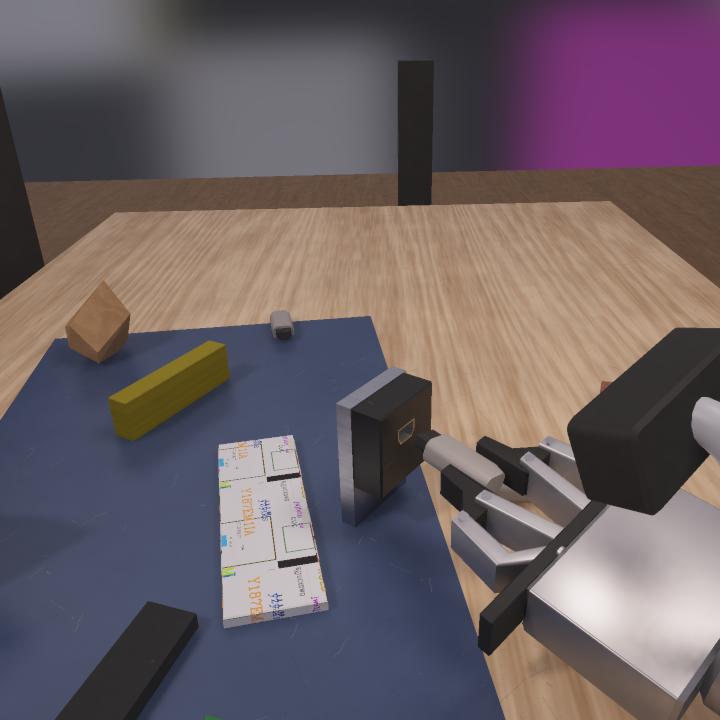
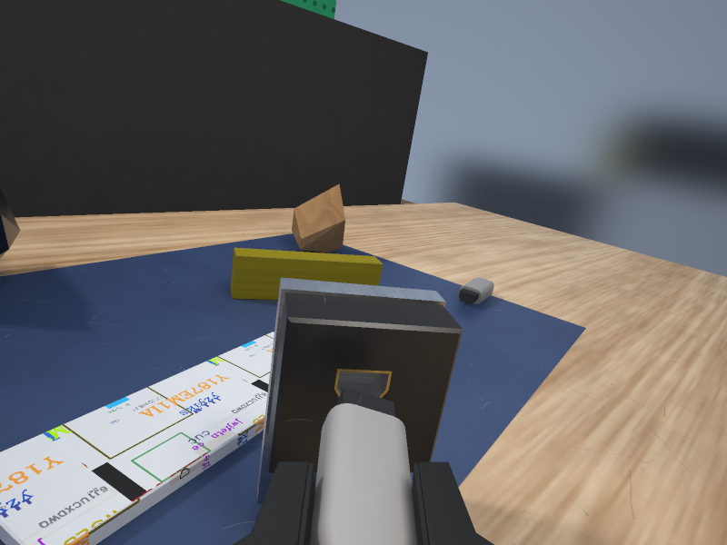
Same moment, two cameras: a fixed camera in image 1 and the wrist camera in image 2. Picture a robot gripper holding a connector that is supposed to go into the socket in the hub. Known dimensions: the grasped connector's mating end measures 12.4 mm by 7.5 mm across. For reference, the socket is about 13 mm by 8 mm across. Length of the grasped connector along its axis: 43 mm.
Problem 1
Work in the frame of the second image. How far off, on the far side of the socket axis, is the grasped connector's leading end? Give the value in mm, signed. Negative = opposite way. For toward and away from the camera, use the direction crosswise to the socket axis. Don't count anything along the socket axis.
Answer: -2.1
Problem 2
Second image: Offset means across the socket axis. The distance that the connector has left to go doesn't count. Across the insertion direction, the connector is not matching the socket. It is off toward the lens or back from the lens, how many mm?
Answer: Toward the lens, 2.1 mm.
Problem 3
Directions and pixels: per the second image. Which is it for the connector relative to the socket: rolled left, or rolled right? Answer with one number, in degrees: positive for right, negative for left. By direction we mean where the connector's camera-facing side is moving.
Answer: 11
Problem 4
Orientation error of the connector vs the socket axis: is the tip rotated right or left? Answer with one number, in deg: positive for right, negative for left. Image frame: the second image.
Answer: 11
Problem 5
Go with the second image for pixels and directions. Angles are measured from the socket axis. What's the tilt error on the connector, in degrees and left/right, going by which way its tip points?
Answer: 11° right
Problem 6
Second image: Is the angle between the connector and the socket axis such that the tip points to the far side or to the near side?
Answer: near side
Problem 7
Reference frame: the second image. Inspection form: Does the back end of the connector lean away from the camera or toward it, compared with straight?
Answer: The back end leans 2° away from the camera.
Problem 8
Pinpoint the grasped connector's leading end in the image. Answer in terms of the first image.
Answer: [422, 438]
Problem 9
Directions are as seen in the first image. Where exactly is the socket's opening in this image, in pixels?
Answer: [406, 432]
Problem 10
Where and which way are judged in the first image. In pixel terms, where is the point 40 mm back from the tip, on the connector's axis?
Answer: [488, 481]
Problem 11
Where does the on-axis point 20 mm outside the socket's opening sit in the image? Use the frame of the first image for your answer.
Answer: [440, 445]
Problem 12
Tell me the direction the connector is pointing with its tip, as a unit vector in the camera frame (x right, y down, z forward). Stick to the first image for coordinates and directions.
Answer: [-0.68, -0.41, 0.61]
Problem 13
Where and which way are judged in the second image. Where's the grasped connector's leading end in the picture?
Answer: [363, 405]
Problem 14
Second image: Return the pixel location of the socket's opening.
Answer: [362, 386]
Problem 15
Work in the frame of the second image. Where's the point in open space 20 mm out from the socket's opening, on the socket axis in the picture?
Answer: [378, 435]
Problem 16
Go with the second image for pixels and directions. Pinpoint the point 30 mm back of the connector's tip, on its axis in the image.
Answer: [363, 515]
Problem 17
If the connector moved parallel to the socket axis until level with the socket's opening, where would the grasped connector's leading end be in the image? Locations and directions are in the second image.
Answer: [355, 380]
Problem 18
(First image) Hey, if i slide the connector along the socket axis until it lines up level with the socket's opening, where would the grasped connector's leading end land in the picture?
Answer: [404, 431]
